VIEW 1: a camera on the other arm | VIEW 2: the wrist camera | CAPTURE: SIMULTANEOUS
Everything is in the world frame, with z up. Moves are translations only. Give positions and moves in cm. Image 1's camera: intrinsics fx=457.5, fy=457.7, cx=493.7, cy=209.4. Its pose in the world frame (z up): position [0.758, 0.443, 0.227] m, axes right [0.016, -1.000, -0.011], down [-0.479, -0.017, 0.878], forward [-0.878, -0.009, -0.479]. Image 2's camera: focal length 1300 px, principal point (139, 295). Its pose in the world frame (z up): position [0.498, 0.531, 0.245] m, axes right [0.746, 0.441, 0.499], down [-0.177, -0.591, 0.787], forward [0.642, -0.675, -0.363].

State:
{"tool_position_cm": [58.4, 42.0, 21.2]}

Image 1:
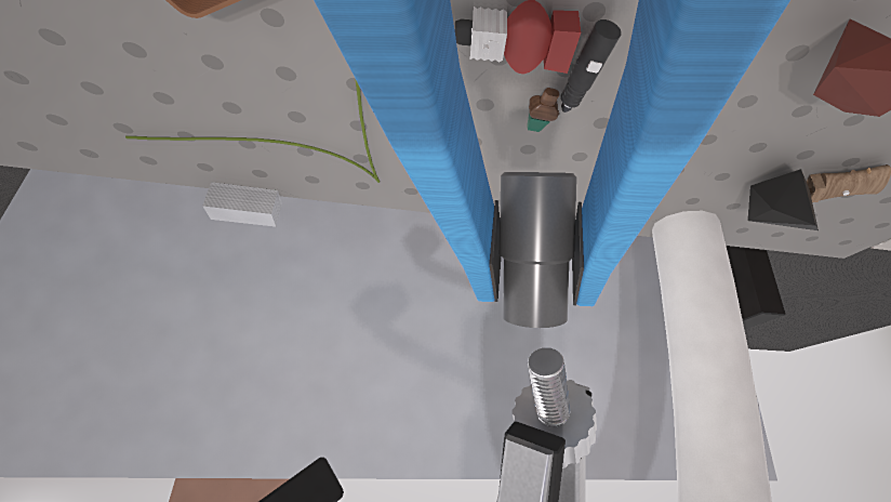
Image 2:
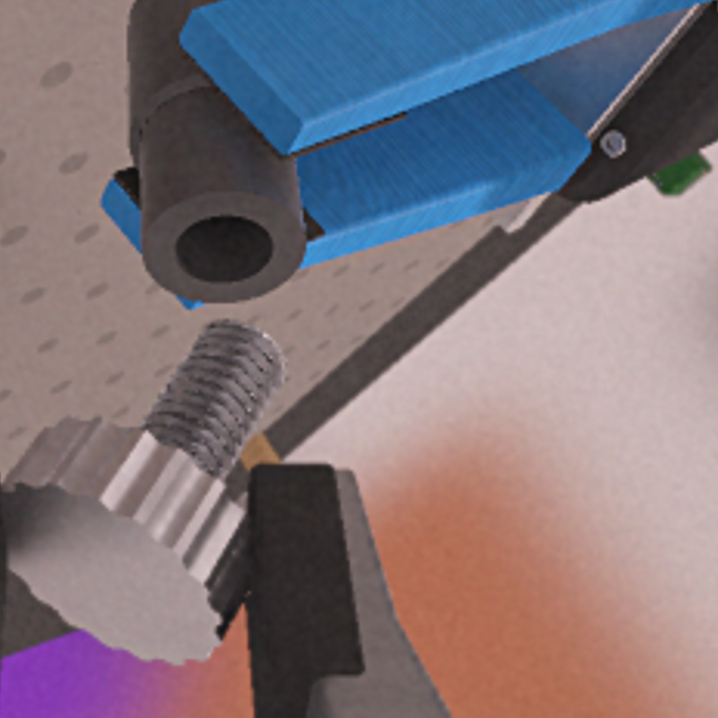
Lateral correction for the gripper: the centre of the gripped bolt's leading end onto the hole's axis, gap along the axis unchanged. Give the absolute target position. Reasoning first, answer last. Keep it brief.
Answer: Now at [58.4, 42.0, 21.2]
Move by [-0.3, 0.3, -0.2]
x: 58.4 - 0.3 = 58.1
y: 42.0 + 0.3 = 42.3
z: 21.2 - 0.2 = 21.0
Answer: [58.1, 42.3, 21.0]
